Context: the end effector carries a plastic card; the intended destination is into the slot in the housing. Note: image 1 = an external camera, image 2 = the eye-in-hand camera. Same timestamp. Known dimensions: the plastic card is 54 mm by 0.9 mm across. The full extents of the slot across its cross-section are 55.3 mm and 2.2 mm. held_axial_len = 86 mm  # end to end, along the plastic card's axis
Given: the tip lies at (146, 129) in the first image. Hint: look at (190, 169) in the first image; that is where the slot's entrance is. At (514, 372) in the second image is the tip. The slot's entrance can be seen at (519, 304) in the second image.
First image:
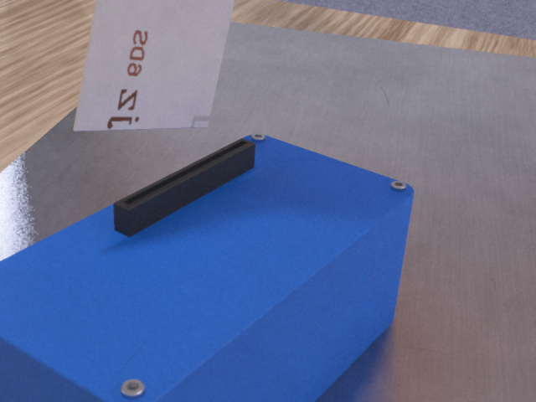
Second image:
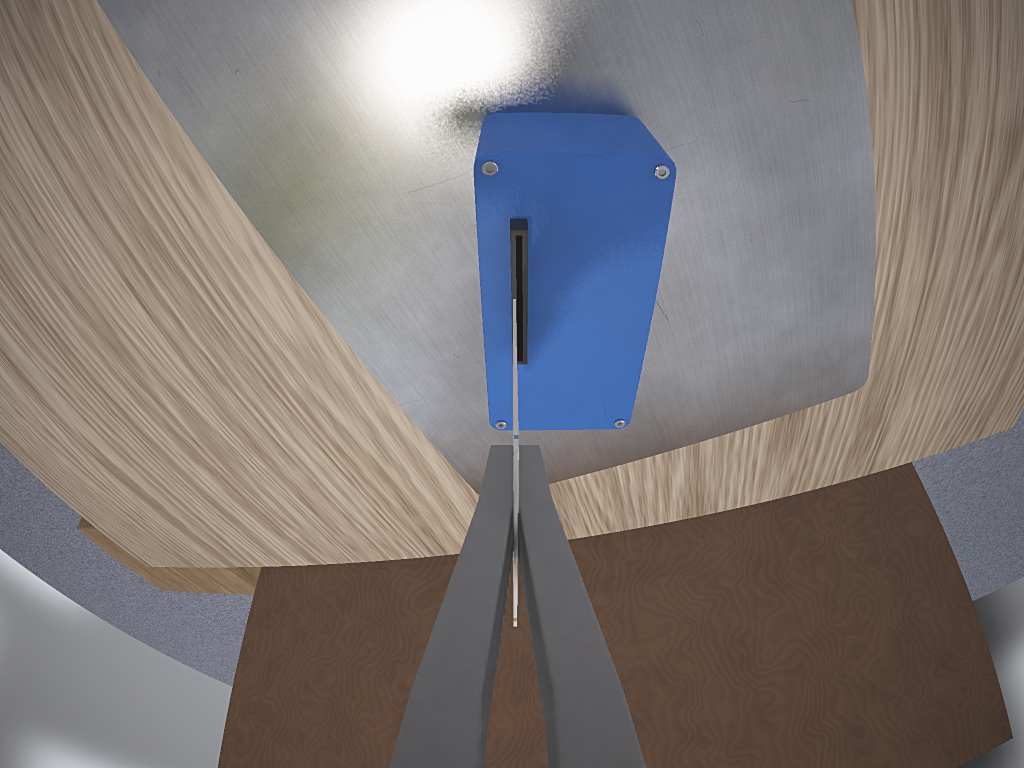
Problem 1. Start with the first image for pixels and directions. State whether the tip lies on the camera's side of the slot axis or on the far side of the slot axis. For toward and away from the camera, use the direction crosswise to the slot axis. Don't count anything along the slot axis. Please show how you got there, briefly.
The first image: tip at (146, 129), slot at (190, 169)
The second image: tip at (514, 372), slot at (519, 304)
Let g be the gap along the axis, d the offset away from the first image's camera, and s the offset to the right in the first image
s ≈ -12.5 mm
In the first image it looks 11.1 mm out along the axis: 0.89 g + 0.45 d + 0.01 s = 11.1
In the second image it looks 23.9 mm out along the axis: 0.58 g - 0.61 d - 0.53 s = 23.9
Solving: g = 18.2 mm, d = -11.0 mm
Answer: Camera's side

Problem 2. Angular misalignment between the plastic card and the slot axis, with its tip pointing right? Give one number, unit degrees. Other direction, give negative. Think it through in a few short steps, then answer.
Tip at (146, 129)
30 mm back along its center line: (167, 21)
If it were straight, that would be at (145, 23)
The difference has a component of 22.2 px right
At about 3.82 px/mm, that's 22.2 / 3.82 = 5.8 mm
Its back end leans asin(5.8 / 30) = 11° that way, so its tip points left
Answer: -11

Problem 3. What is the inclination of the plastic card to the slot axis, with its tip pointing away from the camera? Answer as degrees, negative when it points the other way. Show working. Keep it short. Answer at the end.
If it were straight, the plastic card would be seen about 66° from end-on
It's seen about 78° from end-on
Its back end leans 78 - 66 = 12° away from the camera, so its tip points towards the camera
Answer: -12

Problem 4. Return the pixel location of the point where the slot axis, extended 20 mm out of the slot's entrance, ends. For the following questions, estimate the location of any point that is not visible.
(191, 108)

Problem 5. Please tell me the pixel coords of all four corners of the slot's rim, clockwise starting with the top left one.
(123, 201), (241, 140), (247, 142), (129, 204)

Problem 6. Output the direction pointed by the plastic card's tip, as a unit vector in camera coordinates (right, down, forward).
[-0.23, 0.94, 0.24]

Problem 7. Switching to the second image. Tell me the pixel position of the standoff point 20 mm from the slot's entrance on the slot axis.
(520, 339)

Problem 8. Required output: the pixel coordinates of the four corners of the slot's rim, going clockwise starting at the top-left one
(515, 235), (522, 235), (522, 361), (517, 361)

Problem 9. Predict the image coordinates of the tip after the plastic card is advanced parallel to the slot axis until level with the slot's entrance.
(514, 339)

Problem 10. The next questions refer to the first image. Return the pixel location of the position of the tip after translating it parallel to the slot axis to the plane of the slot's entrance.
(147, 186)

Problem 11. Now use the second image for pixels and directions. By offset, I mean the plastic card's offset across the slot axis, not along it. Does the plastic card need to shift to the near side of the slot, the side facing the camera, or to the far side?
near

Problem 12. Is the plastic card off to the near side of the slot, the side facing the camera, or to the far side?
far

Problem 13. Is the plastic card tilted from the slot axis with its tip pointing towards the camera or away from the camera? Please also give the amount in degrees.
16° away

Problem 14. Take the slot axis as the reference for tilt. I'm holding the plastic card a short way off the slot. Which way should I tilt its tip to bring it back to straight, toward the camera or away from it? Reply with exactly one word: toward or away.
toward

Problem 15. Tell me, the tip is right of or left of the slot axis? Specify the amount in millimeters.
2.1 mm left

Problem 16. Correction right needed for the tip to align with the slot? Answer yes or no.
Yes
